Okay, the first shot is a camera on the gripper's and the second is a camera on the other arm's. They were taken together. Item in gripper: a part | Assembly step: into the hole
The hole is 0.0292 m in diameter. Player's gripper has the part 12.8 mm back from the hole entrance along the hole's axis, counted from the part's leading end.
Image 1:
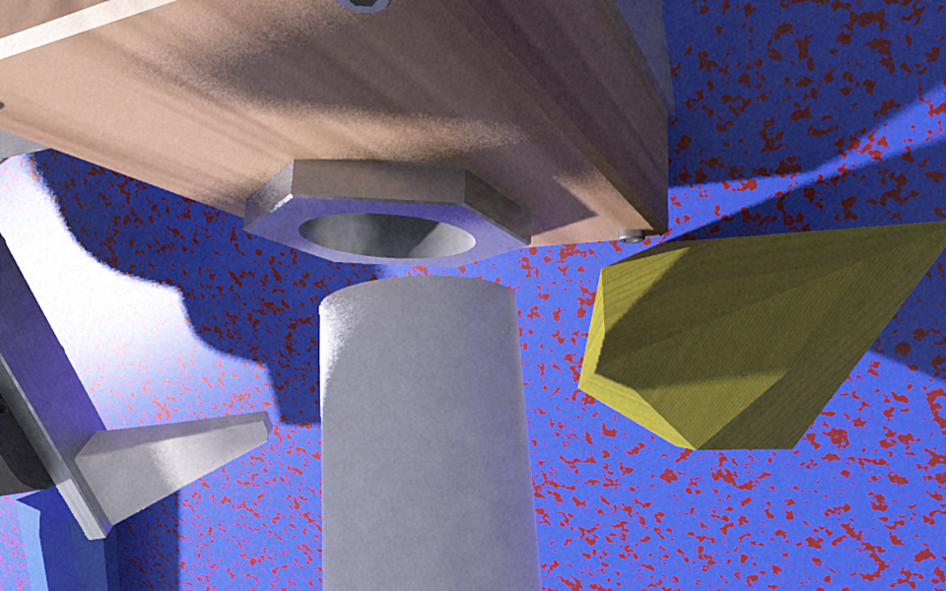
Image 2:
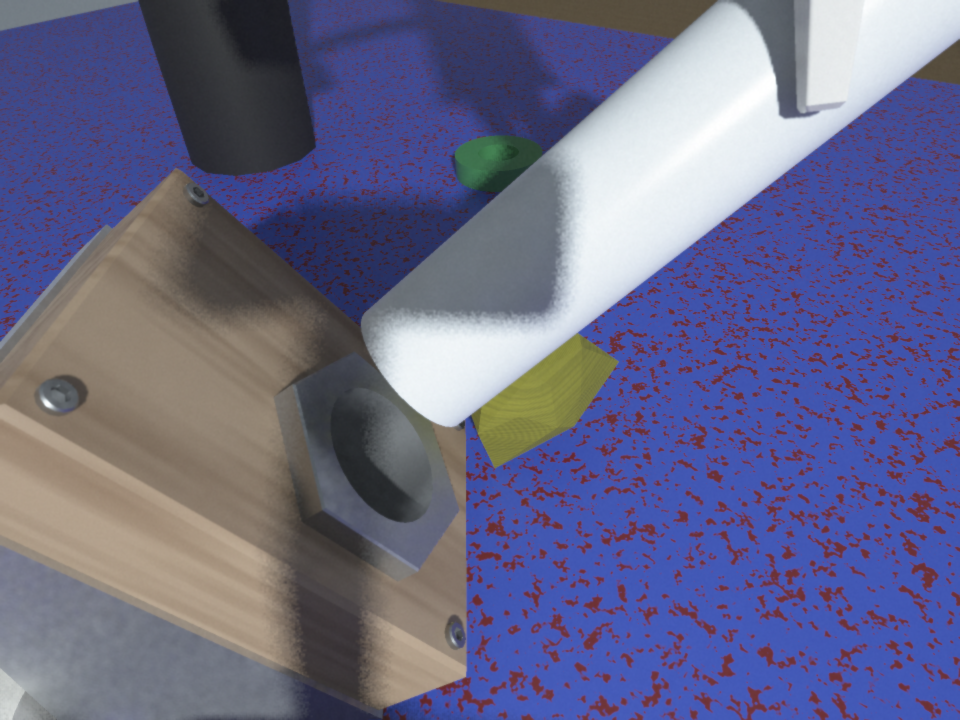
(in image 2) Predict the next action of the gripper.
Tilt the part's rear end 7 degrees down in the image and 5 degrees toward the camera, pivoting on its tip. Shift the part 11.6 mm down in the image and 5.3 mm toward the camera. Then push it straight in.
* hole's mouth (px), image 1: [388, 238]
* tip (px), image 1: [419, 305]
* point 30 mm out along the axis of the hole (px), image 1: [376, 421]
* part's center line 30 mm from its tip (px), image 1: [429, 516]
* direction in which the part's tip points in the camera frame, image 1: [-0.07, -0.96, 0.28]
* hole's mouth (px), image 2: [385, 452]
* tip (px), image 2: [414, 366]
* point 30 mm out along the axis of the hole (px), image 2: [506, 382]
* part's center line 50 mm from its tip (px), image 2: [617, 199]
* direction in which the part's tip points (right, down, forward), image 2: [-0.75, 0.60, 0.29]
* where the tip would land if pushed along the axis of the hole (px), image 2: [367, 396]
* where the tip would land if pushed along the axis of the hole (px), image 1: [423, 222]
